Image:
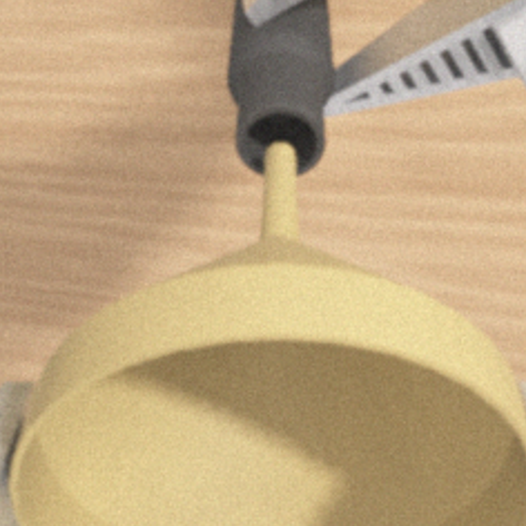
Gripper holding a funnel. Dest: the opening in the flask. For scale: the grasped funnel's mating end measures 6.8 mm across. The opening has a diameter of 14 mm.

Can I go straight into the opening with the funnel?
Yes. It's lined up and straight, so guide it straight in.
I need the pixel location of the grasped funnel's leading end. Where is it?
[280, 155]
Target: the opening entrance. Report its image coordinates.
[280, 144]
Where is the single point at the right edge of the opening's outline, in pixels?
[317, 144]
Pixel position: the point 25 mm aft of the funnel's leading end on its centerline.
[279, 242]
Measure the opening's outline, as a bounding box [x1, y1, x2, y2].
[243, 112, 317, 174]
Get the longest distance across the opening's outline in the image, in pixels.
74
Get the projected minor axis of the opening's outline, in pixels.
61
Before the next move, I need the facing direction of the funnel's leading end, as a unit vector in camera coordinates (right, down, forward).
[-0.02, -0.63, 0.77]
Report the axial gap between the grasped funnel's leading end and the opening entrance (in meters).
0.0013
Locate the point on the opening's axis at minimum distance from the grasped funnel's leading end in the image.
[280, 148]
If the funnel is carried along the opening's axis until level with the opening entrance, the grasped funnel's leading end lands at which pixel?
[280, 151]
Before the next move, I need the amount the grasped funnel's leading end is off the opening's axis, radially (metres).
0.0016
